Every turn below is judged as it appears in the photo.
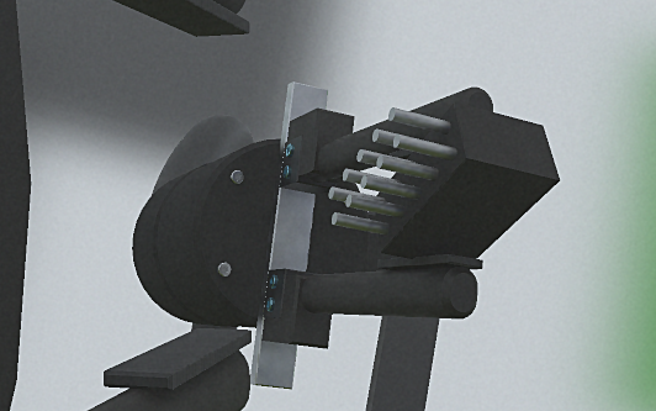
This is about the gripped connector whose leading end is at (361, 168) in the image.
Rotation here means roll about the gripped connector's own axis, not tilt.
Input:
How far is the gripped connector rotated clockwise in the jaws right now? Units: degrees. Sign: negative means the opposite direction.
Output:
-29

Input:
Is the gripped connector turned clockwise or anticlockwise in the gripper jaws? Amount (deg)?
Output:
Anticlockwise, 29°

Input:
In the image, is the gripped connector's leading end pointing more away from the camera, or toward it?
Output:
Toward
